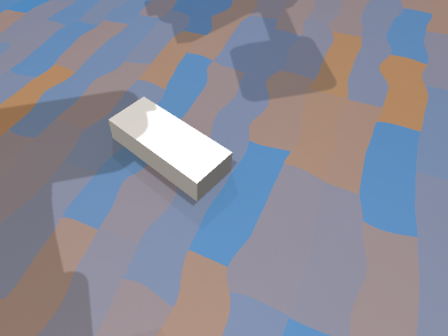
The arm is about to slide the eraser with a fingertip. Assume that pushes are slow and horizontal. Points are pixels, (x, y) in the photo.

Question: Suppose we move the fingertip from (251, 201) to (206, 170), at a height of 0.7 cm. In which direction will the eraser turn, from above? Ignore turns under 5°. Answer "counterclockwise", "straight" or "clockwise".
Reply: straight
